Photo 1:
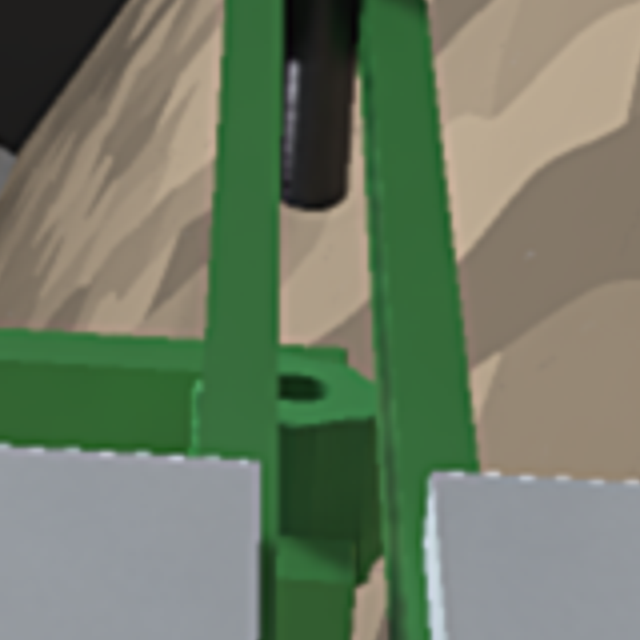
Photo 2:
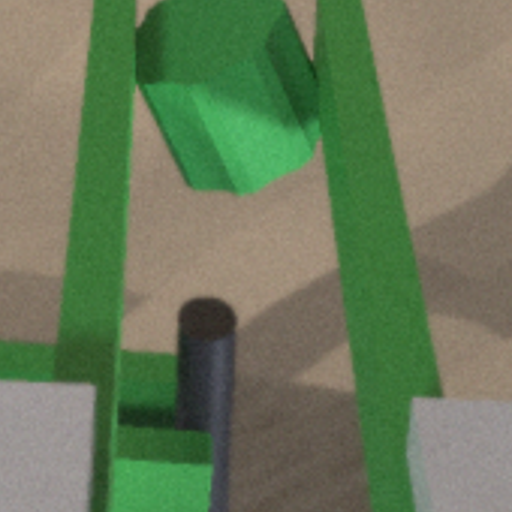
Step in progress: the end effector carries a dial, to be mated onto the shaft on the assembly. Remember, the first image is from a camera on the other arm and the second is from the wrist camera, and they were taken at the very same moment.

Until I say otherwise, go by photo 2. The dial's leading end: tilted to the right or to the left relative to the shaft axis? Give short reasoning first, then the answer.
Leading end at (252, 135)
10 mm back along its center line: (216, 56)
If it were straight, that would be at (256, 49)
The difference has a component of 40.0 px to the left
At about 10.34 px/mm, that's 40.0 / 10.34 = 3.9 mm
Its tail end leans asin(3.9 / 10) = 23° that way, so its leading end points to the right
Final answer: Right
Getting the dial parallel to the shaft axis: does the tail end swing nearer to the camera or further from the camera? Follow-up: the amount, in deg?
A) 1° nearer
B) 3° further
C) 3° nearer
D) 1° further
B
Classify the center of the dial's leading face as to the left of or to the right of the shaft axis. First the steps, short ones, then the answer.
Leading end at (252, 135), shaft at (207, 318)
Gap along the axis ≈ 23.4 mm
Pushed straight on, it lands at (243, 320)
Its miss has a component of 36.6 px to the right
Scale that way ≈ 9.57 px/mm
Offset = 36.6 / 9.57 = 3.8 mm
Final answer: Right
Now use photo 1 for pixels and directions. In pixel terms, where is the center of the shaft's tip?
(309, 186)
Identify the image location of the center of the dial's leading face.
(294, 387)
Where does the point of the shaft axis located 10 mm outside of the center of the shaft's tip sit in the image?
(303, 289)
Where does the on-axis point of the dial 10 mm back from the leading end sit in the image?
(286, 507)
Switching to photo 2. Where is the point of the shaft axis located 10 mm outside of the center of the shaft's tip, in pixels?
(210, 241)
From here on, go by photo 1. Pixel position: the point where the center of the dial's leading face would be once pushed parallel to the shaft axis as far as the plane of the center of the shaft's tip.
(307, 157)
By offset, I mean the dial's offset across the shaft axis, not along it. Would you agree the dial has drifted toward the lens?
No
